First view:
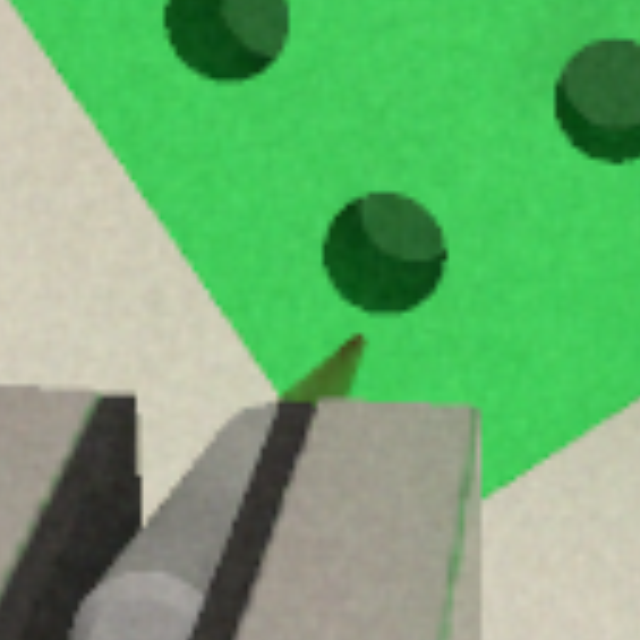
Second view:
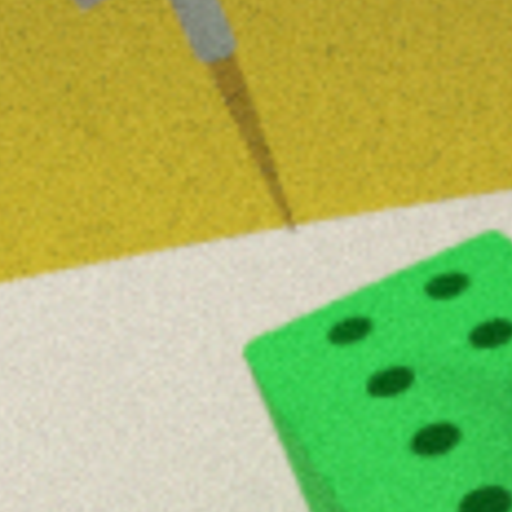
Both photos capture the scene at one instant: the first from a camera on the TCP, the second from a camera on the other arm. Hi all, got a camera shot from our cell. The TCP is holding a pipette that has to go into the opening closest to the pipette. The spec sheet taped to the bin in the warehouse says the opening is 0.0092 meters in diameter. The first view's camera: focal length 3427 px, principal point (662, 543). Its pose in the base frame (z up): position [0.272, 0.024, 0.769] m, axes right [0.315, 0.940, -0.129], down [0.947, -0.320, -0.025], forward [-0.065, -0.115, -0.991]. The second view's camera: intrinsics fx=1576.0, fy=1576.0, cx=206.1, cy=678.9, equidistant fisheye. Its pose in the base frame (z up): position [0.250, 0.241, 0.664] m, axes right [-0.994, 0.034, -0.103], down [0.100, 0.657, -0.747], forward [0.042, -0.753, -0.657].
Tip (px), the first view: (358, 341)
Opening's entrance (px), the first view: (384, 253)
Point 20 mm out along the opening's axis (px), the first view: (364, 285)
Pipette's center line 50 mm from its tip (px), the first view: (238, 515)
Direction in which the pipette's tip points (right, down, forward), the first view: [0.04, -0.24, 0.97]
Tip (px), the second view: (295, 233)
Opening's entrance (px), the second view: (350, 330)
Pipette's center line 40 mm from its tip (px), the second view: (211, 39)
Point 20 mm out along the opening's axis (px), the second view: (317, 243)
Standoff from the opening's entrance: 22.6 mm
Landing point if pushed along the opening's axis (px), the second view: (332, 332)
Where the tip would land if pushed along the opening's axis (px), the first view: (382, 301)
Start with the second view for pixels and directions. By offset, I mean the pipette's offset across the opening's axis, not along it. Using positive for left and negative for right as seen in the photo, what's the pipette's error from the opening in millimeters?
+3.2 mm
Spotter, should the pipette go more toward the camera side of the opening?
Yes
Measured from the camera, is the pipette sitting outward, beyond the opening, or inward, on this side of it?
Outward
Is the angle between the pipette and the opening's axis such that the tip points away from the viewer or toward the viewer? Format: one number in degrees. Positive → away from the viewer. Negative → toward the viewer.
-4.1
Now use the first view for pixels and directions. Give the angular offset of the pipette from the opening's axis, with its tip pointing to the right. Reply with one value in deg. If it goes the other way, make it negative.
3.1
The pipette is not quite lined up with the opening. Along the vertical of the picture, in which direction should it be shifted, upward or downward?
Upward
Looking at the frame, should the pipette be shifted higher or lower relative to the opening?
Higher
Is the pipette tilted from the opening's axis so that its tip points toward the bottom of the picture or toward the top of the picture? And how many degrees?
Up, 3.2 deg
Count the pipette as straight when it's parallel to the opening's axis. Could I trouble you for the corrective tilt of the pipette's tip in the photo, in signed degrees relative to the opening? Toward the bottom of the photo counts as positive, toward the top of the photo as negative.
+3.2°
